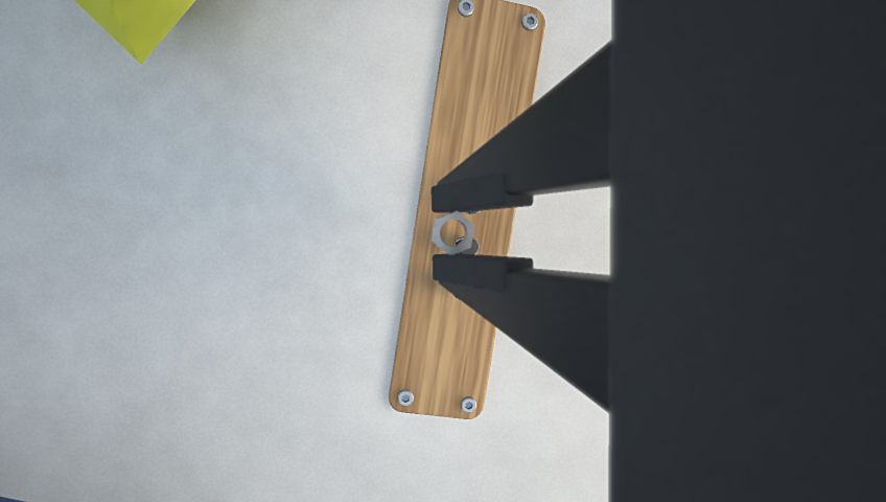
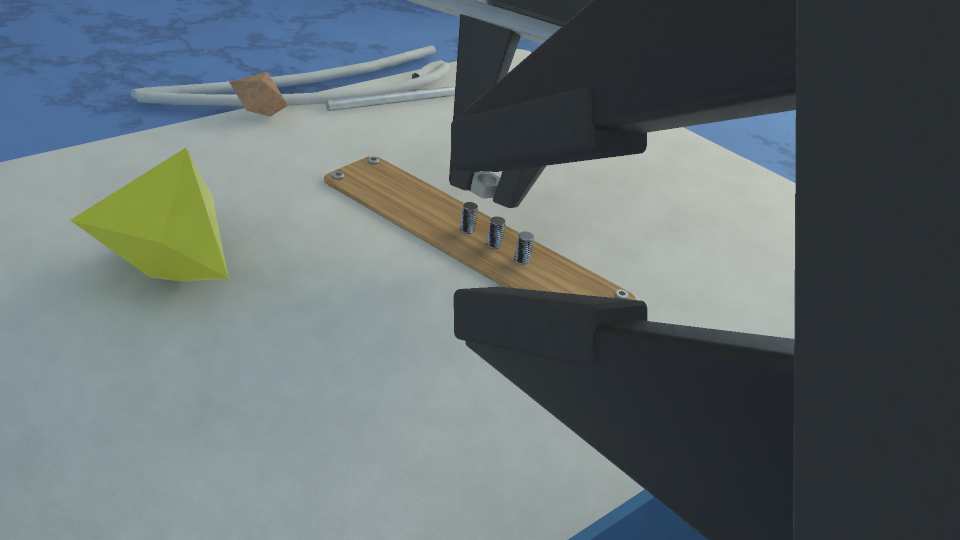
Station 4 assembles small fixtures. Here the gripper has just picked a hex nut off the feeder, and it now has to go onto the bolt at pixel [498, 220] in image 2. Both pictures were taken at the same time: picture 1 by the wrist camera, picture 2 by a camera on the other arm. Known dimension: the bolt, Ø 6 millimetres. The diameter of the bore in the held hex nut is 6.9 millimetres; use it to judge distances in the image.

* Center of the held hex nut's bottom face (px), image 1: x=451, y=232
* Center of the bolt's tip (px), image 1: x=469, y=246
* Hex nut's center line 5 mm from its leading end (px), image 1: x=453, y=233
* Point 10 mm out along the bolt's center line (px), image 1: x=475, y=248
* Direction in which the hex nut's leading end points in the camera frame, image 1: [-0.11, -0.08, 0.99]
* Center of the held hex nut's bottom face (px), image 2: x=484, y=191
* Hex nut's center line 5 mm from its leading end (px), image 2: x=487, y=179
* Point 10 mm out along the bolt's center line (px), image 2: x=502, y=197
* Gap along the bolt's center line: 14 mm
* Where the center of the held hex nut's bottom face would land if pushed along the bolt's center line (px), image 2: x=479, y=224
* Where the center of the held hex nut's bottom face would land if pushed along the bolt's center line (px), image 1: x=445, y=232
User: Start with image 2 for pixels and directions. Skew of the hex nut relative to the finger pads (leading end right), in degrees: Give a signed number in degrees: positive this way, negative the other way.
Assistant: -2.0
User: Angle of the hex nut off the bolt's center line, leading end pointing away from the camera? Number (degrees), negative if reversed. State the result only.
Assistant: 0.8
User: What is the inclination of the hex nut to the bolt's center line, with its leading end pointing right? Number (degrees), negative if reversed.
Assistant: -1.9
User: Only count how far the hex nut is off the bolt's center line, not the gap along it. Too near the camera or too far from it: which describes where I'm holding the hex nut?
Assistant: Too near the camera.
